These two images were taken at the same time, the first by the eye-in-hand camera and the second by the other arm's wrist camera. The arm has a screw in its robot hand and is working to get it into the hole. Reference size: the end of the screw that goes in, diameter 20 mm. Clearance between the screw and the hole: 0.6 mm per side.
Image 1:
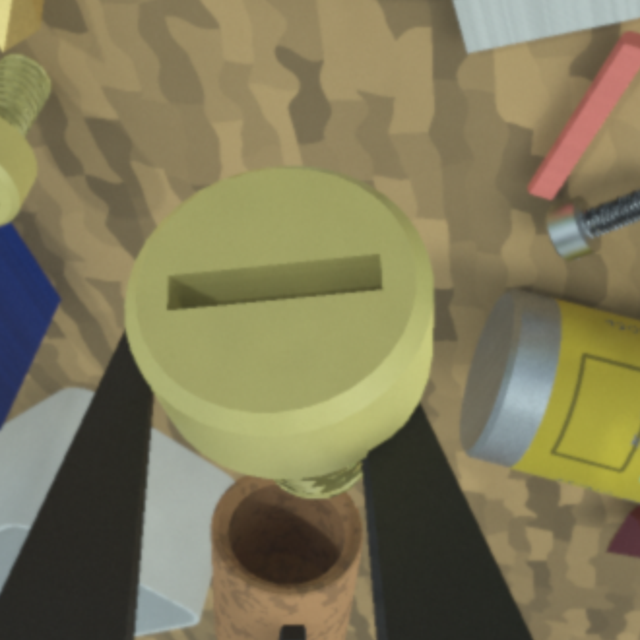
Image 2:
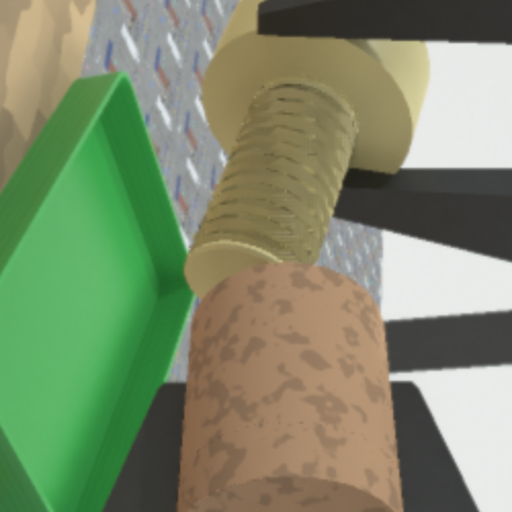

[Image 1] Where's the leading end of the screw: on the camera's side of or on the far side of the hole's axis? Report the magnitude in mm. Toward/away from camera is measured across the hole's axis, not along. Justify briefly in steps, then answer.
Image 1: leading end at [316, 446], hole at [286, 527]
Image 2: leading end at [241, 288], hole at [286, 333]
Let g be the gap along the axis, d the offset away from image 1's camera, and s the offset to the right in image 1
s ≈ 4.0 mm
In image 1 it looks 14.1 mm out along the axis: 0.54 g + 0.84 d - 0.02 s = 14.1
In image 2 it looks 7.2 mm out along the axis: 0.71 g - 0.07 d - 0.7 s = 7.2
Solving: g = 14.8 mm, d = 7.4 mm
So: 7.4 mm to the far side
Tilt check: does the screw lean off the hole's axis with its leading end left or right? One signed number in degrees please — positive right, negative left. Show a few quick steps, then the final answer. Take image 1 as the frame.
Leading end at [316, 446]
50 mm back along its center line: [278, 303]
If it were straight, that would be at [339, 218]
The difference has a component of 52.7 px left
At about 7.75 px/mm, that's 52.7 / 7.75 = 6.8 mm
Its tail end leans asin(6.8 / 50) = 8° that way, so its leading end points right
So: 8
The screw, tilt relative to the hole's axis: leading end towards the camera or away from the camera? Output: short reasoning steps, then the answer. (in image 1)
Leading end at [316, 446]
50 mm back along its center line: [278, 303]
If it were straight, that would be at [339, 218]
The difference has a component of 74.7 px towards the camera
At about 5.11 px/mm, that's 74.7 / 5.11 = 14.6 mm
Its tail end leans asin(14.6 / 50) = 17° that way, so its leading end points away from the camera
So: away
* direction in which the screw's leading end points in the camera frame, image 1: [0.17, 0.46, 0.87]
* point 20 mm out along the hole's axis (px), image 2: [285, 242]
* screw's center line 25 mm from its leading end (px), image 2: [284, 174]
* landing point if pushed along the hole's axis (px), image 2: [239, 357]
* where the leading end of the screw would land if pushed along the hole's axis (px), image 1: [311, 495]
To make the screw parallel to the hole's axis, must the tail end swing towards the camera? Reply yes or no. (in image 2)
no
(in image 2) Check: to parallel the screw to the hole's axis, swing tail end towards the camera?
no
